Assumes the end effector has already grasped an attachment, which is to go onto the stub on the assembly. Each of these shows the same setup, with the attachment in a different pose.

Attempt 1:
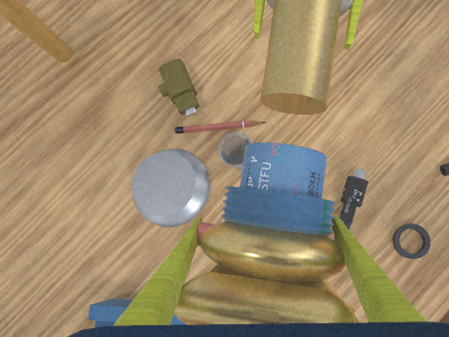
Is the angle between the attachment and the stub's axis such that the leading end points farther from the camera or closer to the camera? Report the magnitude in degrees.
farther, 1°
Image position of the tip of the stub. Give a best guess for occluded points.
[293, 104]
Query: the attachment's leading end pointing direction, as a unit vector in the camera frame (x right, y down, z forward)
[0.14, -0.99, 0.08]

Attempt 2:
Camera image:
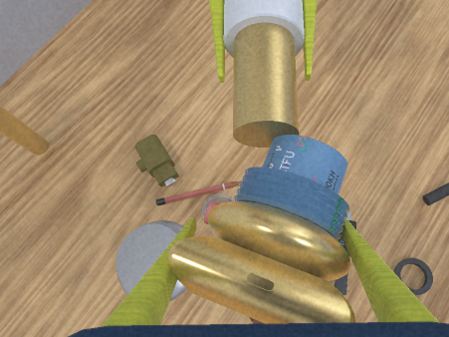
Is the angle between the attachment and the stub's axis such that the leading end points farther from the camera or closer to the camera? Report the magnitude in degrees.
farther, 3°
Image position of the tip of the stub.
[265, 135]
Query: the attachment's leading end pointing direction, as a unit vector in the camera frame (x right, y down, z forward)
[0.36, -0.90, 0.26]

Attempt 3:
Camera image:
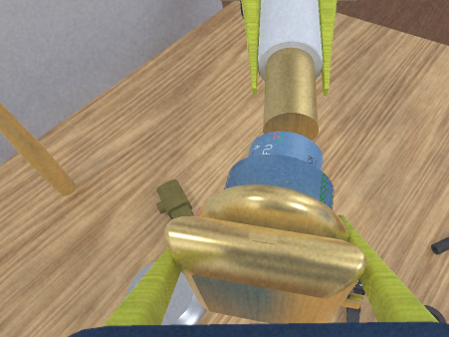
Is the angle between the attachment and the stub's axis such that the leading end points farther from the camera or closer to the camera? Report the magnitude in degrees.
farther, 5°
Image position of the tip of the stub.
[290, 131]
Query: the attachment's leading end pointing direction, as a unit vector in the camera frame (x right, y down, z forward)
[0.18, -0.81, 0.55]

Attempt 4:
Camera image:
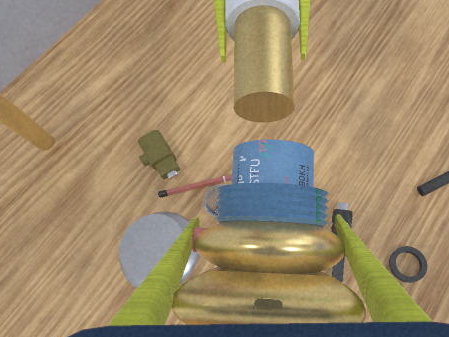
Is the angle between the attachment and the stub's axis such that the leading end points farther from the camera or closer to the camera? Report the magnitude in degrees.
closer, 7°
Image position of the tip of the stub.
[264, 108]
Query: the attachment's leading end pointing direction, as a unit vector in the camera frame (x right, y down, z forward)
[0.04, -0.98, 0.18]

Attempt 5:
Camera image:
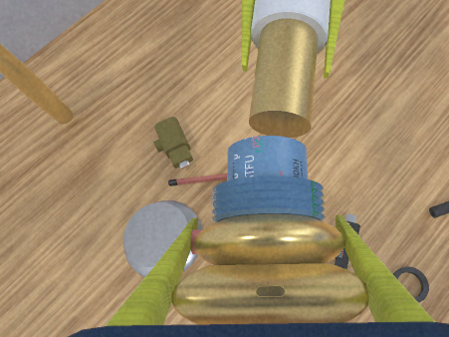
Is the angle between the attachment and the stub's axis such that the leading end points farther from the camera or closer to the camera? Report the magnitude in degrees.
farther, 1°
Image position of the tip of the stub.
[279, 125]
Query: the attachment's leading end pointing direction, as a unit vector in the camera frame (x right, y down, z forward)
[-0.01, -0.96, 0.27]

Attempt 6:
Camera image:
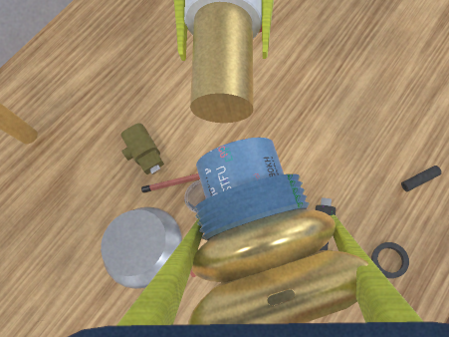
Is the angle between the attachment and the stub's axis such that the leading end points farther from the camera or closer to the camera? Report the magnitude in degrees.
closer, 2°
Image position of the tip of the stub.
[222, 109]
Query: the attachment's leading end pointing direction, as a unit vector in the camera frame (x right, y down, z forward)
[-0.30, -0.93, 0.19]

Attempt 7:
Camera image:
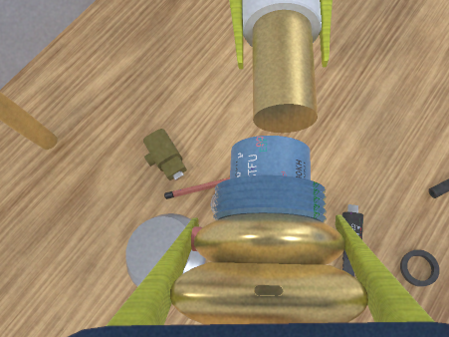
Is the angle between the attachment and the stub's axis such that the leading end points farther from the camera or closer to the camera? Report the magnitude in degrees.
0°
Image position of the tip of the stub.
[285, 119]
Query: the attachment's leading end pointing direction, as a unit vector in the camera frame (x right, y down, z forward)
[0.02, -0.96, 0.28]

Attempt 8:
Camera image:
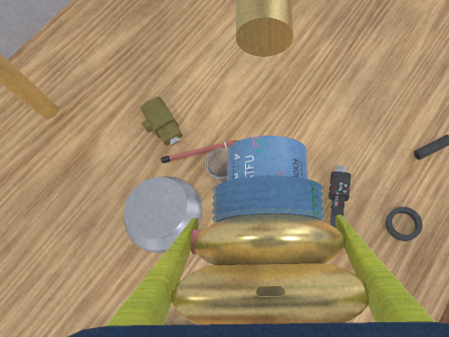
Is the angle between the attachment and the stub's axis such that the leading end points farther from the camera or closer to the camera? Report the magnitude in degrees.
0°
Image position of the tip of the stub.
[264, 38]
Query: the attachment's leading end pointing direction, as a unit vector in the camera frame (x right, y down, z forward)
[-0.01, -0.96, 0.27]
